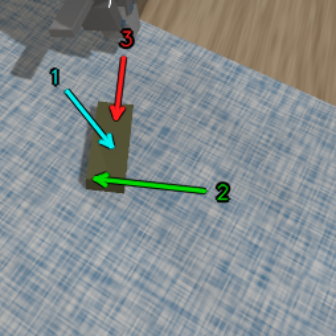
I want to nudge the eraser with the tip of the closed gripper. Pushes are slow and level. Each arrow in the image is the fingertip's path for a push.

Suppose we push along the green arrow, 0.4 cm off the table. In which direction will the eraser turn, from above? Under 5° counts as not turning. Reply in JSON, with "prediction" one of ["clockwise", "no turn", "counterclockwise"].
{"prediction": "clockwise"}

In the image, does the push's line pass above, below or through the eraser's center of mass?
Below it

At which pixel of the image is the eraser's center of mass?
(110, 145)

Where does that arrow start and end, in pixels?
From (204, 191) to (95, 178)
